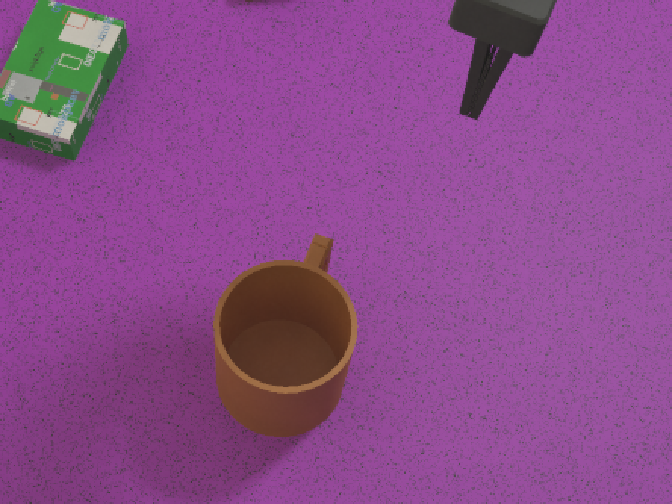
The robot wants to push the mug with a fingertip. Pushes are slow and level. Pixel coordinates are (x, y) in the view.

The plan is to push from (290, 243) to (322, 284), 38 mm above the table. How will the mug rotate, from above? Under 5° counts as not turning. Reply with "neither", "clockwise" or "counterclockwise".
clockwise
